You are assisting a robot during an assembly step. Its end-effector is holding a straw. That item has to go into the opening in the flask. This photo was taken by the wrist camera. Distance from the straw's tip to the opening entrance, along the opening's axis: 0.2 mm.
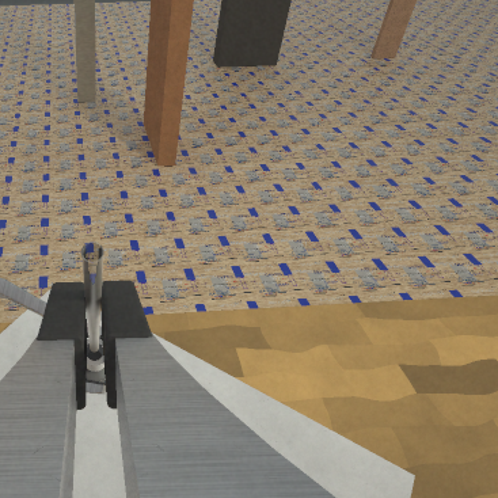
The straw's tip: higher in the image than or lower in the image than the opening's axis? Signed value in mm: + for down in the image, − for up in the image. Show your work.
Leading end at (94, 347), opening at (94, 351)
Gap along the axis ≈ 0.2 mm
Pushed straight in, it lands at (94, 347)
Its miss has a component of 4.2 px up in the image
Scale that way ≈ 2.11 px/mm
Offset = 4.2 / 2.11 = 2.0 mm
Final answer: -2.0

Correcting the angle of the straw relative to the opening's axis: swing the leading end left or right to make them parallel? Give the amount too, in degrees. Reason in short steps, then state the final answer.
Leading end at (94, 347)
50 mm back along its center line: (93, 330)
If it were straight, that would be at (93, 329)
The difference has a component of 0.4 px right
At about 2.59 px/mm, that's 0.4 / 2.59 = 0.2 mm
Its rear end leans asin(0.2 / 50) = 0° that way
Final answer: 0°

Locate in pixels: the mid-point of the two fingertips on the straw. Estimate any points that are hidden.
(93, 308)

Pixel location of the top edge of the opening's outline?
(94, 342)

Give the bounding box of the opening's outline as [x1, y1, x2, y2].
[85, 342, 103, 360]
